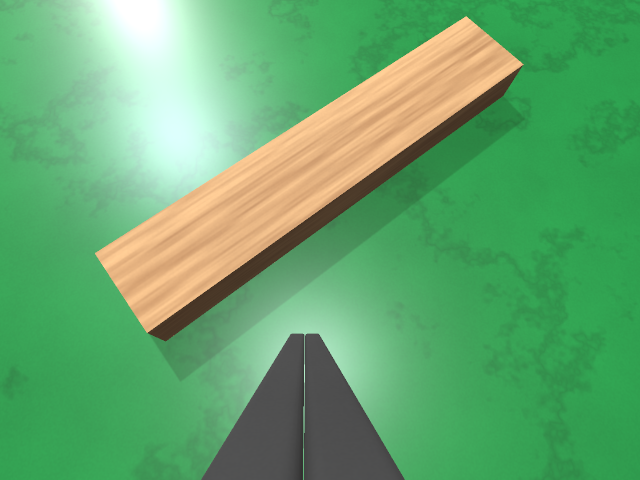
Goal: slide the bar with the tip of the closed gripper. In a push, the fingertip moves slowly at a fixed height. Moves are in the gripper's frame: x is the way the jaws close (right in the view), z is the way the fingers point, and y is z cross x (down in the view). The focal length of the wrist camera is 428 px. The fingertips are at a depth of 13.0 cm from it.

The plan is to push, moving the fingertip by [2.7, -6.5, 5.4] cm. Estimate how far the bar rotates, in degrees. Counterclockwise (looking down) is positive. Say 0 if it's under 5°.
9
